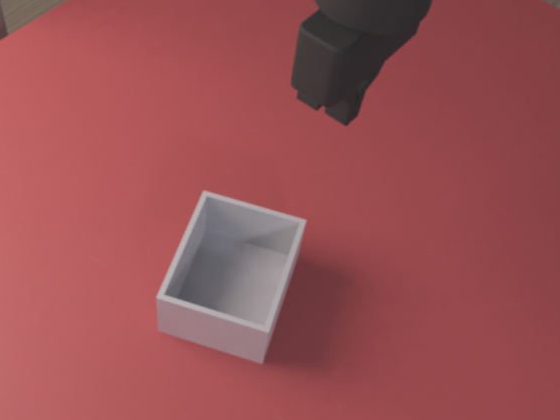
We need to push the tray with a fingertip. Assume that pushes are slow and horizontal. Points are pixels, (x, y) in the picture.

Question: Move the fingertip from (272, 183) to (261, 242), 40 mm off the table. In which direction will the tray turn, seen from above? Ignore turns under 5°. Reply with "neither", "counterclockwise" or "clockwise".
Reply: clockwise
